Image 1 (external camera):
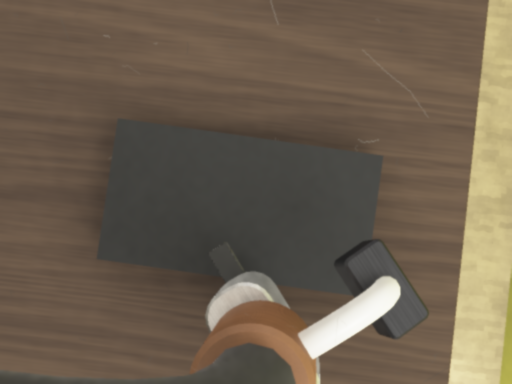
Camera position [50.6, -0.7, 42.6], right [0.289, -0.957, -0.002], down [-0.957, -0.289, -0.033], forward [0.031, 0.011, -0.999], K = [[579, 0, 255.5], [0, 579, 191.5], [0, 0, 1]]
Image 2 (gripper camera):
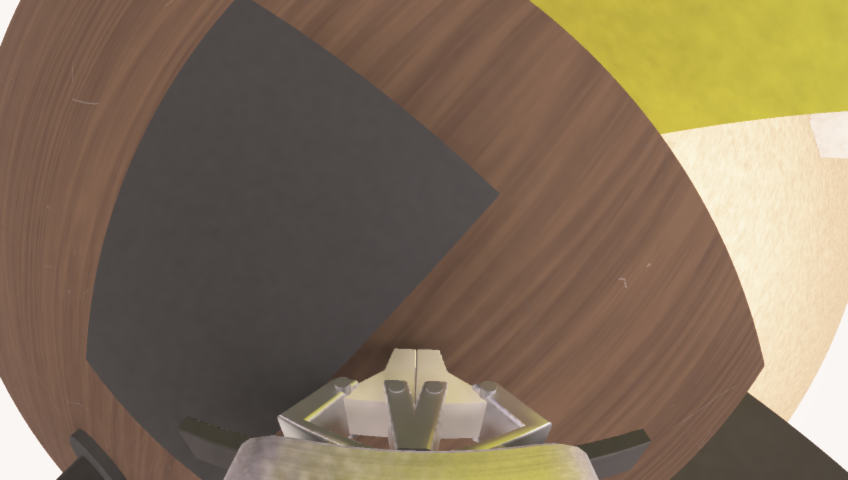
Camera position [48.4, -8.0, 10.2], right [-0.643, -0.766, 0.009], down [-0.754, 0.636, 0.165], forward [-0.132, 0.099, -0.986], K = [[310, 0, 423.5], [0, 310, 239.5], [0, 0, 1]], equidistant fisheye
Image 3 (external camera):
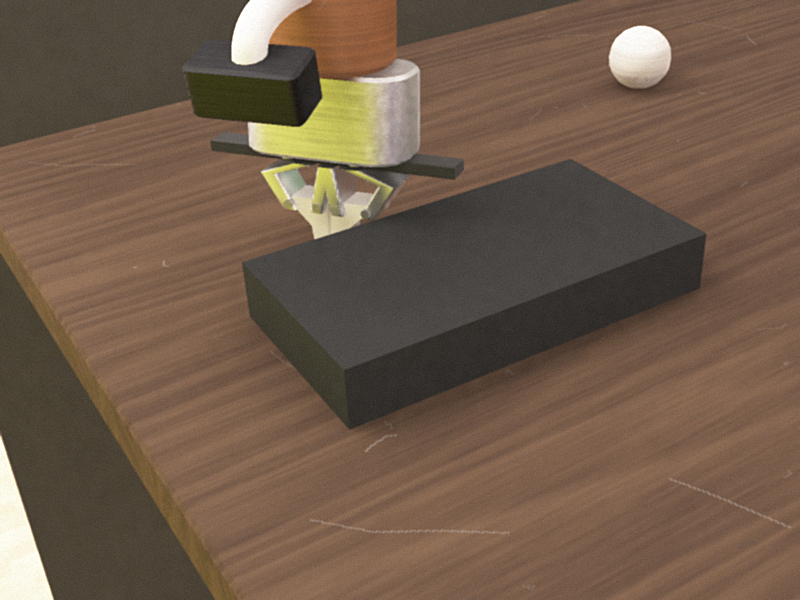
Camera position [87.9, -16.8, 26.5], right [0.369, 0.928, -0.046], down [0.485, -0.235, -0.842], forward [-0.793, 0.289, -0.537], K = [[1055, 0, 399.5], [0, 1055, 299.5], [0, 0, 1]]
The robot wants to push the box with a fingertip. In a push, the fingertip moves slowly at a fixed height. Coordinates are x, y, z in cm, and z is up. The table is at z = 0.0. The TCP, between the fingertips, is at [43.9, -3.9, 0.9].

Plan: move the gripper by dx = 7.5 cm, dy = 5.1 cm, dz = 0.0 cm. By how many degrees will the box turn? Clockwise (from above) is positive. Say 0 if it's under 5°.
0
